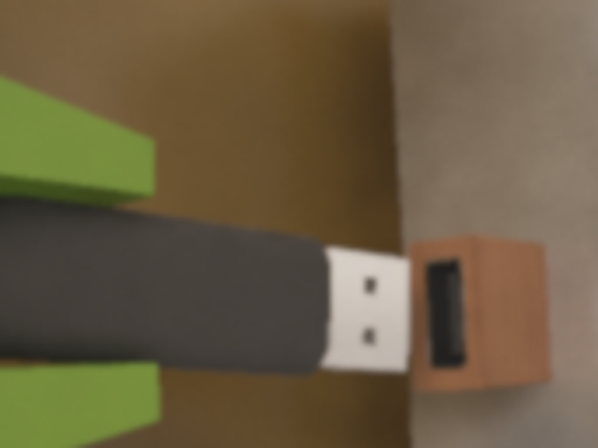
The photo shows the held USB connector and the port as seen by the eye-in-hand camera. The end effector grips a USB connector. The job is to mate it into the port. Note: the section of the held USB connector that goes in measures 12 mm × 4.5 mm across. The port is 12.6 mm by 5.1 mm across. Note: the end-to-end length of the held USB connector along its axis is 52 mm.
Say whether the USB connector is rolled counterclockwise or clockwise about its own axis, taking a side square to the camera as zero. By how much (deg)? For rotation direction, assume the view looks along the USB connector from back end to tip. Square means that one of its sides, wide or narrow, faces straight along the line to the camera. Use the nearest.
7° counterclockwise
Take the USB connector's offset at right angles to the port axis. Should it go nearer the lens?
No
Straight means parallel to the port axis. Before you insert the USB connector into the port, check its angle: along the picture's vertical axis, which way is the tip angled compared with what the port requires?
Down
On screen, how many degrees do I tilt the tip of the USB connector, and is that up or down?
4°, up
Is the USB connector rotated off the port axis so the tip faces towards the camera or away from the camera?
Towards
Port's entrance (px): (445, 313)
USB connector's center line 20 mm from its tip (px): (244, 300)
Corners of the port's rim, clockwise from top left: (425, 262), (460, 258), (465, 366), (430, 367)
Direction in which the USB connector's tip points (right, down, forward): [0.78, 0.06, 0.62]
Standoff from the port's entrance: 10.7 mm
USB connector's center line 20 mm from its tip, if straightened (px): (262, 315)
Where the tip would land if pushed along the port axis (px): (451, 316)
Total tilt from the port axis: 9°
